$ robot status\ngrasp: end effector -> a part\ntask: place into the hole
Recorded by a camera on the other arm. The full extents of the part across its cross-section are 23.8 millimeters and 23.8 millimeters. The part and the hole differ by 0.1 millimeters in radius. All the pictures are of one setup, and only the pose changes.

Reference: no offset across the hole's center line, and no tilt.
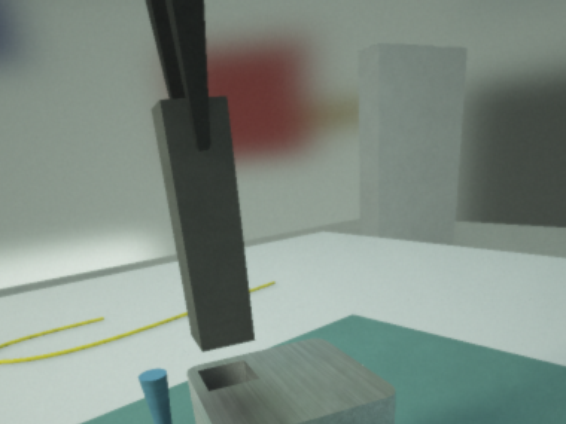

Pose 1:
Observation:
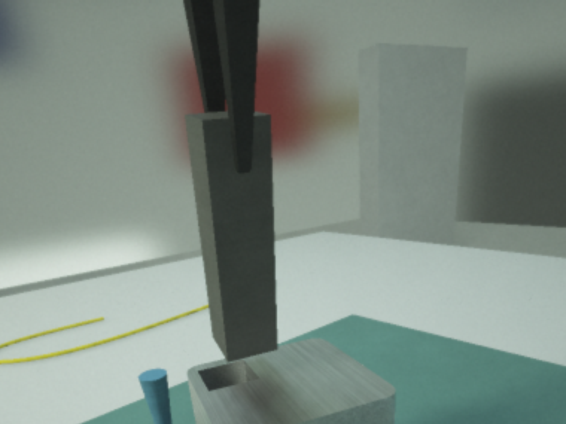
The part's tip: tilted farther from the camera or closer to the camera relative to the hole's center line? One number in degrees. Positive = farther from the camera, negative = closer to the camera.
10
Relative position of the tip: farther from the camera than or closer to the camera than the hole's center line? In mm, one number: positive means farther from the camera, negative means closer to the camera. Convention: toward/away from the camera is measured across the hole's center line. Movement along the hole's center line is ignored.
1.9
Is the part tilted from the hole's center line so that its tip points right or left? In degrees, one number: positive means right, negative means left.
-2
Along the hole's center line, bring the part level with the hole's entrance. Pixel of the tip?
[247, 370]

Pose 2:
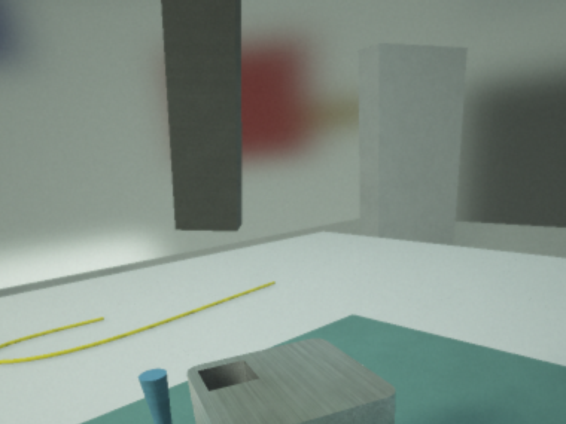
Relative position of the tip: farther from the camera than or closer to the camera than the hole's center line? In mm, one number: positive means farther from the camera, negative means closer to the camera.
-1.1
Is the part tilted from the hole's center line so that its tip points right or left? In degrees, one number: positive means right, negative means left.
-7
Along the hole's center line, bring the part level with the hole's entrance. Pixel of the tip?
[231, 375]

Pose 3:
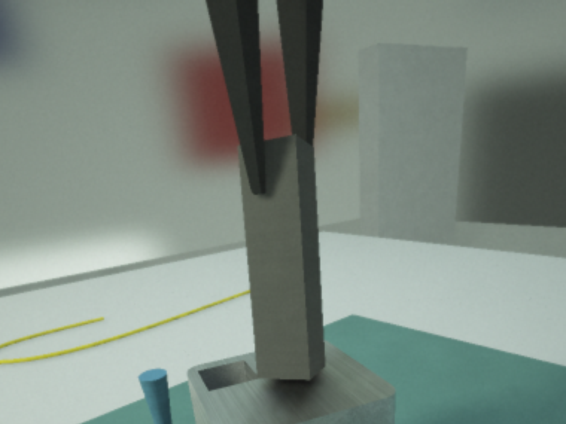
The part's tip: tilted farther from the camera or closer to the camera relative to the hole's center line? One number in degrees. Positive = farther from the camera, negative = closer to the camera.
-12
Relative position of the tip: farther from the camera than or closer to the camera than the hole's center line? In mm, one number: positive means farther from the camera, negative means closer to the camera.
-12.1
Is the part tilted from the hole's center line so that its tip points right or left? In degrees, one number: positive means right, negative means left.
-2
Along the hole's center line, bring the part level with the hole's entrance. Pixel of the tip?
[293, 378]
